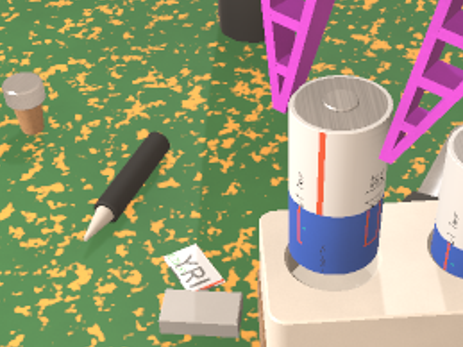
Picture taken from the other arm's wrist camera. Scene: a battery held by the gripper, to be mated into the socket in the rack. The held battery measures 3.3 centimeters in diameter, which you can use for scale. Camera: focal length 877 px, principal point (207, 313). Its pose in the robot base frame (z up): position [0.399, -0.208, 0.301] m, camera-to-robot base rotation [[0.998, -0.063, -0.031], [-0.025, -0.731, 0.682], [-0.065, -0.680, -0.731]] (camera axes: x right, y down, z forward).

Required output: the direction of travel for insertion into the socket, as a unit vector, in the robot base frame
[0.00, 0.00, -1.00]
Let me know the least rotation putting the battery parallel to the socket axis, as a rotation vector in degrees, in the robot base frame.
[0, 0, 0]
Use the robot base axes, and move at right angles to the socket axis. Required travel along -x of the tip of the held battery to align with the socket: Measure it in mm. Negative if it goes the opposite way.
0
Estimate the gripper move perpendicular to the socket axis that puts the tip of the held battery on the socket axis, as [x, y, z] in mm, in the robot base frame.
[0.2, -0.1, 0.0]
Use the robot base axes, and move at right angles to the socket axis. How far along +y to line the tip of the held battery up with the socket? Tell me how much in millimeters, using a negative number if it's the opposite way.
0
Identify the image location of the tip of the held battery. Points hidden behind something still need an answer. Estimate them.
(333, 244)
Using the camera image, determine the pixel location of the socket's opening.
(332, 256)
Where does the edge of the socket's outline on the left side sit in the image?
(288, 254)
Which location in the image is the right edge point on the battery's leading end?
(378, 246)
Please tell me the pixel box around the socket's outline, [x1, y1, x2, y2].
[288, 226, 378, 288]
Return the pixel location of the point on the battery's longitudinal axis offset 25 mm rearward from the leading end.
(336, 191)
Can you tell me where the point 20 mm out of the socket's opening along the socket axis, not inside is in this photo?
(335, 215)
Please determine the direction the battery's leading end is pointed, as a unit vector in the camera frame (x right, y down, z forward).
[0.06, 0.68, 0.73]
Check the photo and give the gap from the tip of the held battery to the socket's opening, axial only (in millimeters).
6 mm
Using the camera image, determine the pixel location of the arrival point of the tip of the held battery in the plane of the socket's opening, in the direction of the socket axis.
(332, 256)
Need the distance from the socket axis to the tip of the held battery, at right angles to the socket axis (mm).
0 mm
